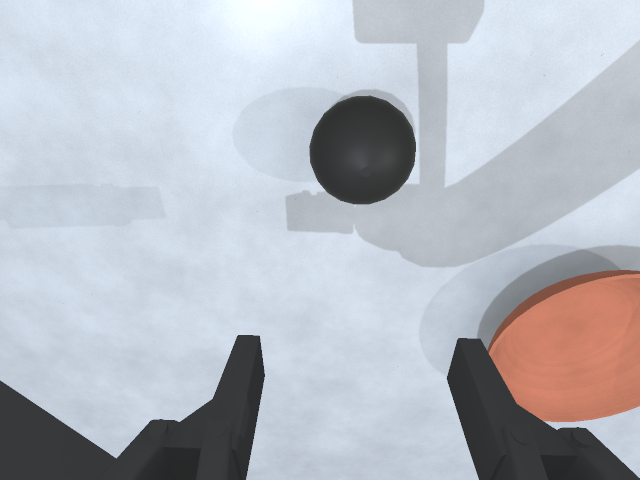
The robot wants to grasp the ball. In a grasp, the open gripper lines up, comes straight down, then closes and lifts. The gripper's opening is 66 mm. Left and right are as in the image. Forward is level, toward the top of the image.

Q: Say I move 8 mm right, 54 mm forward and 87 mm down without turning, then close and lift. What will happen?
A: It slips out of the fingers as they lift.

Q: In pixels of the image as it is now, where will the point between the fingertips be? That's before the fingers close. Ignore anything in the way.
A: (367, 132)

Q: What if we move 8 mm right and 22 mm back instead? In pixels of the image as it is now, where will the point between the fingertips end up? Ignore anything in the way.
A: (375, 397)

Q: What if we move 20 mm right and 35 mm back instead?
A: (402, 417)

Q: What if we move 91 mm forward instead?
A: (378, 77)

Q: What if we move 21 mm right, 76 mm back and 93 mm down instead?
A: (373, 323)

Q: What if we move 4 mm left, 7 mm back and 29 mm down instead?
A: (342, 312)

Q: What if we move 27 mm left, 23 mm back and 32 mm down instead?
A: (289, 334)

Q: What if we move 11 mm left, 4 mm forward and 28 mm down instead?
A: (325, 296)

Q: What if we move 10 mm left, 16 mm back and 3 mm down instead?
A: (326, 380)
